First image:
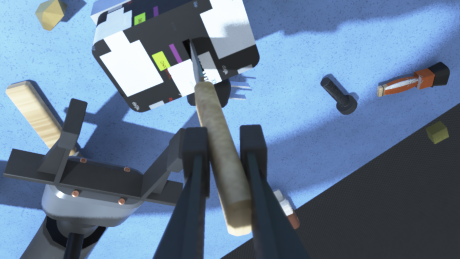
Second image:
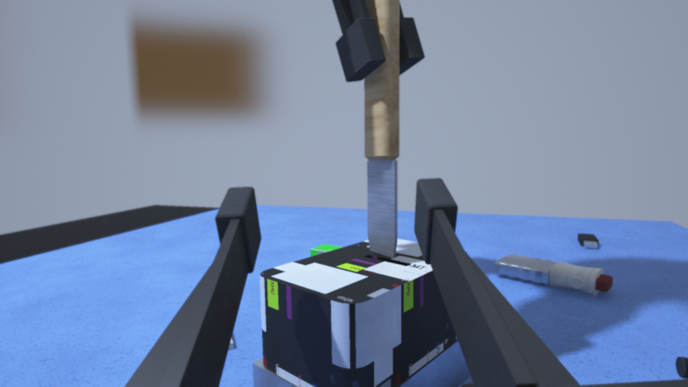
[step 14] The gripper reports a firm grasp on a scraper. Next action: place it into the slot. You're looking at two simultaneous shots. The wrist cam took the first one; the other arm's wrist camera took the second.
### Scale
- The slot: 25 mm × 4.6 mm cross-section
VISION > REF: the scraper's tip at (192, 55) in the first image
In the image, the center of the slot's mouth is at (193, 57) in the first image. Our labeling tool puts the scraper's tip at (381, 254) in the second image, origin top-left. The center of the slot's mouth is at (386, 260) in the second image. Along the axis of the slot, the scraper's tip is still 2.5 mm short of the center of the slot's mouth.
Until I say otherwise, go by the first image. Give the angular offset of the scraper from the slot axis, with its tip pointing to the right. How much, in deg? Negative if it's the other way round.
-1.9

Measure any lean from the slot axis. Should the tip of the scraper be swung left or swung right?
It should be swung right.
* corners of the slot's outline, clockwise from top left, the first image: (181, 41), (188, 38), (204, 71), (197, 73)
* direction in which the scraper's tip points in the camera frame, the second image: [0.01, 1.00, 0.06]

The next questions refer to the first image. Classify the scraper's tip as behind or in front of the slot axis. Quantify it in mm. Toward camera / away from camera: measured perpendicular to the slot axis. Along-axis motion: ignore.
in front, 2.7 mm

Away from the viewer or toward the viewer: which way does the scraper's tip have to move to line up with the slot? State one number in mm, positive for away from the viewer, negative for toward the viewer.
2.7
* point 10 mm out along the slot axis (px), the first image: (195, 65)

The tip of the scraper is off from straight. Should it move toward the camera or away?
toward

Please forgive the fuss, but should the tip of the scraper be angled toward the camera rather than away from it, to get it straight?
Yes
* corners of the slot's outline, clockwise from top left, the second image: (363, 256), (369, 254), (411, 263), (406, 266)
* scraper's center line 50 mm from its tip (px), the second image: (381, 148)

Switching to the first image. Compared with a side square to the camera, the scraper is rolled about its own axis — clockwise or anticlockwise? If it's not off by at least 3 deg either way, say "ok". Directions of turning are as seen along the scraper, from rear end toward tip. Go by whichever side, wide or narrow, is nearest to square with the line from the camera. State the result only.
clockwise
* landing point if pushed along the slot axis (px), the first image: (191, 53)
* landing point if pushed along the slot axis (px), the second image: (381, 259)

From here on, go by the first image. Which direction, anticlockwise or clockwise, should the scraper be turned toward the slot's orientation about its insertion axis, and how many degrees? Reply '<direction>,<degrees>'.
anticlockwise,17.9

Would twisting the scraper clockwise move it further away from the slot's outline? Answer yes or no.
Yes
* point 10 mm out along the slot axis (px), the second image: (386, 239)
